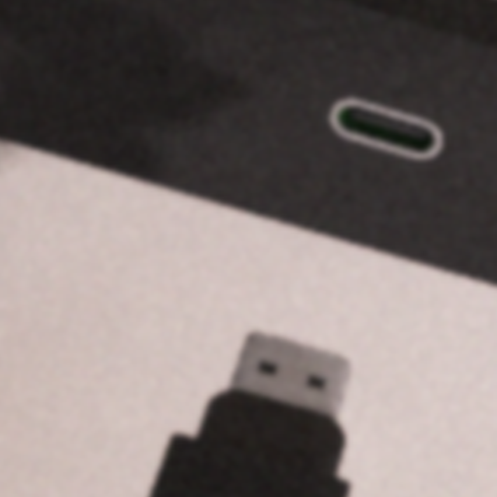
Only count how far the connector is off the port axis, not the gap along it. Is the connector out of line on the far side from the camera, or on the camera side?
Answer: On the camera side, 2.3 mm.
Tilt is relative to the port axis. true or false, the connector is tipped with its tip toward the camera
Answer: true
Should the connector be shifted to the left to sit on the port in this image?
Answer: No
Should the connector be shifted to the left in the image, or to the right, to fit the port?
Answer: It should be shifted to the right.
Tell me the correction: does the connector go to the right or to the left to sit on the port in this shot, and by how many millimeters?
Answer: To the right, 1.6 millimeters
